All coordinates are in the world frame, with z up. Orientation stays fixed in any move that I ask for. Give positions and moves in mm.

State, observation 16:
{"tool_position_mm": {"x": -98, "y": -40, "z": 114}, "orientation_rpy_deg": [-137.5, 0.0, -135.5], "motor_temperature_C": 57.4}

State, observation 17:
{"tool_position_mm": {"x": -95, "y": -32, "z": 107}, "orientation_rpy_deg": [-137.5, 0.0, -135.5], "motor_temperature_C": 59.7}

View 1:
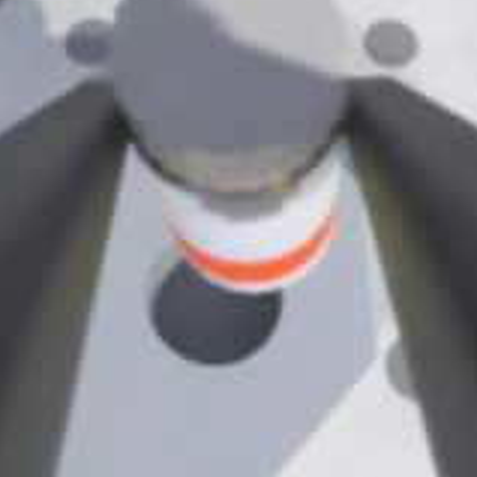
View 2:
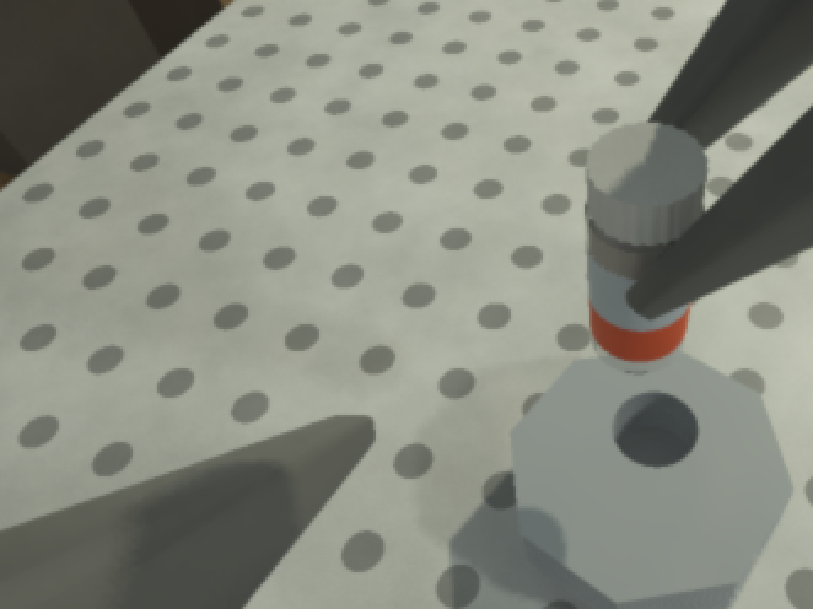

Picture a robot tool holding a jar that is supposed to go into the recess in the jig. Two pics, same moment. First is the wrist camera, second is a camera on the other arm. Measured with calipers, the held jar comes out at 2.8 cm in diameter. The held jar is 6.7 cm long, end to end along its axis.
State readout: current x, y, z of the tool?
{"x": -95, "y": -32, "z": 107}
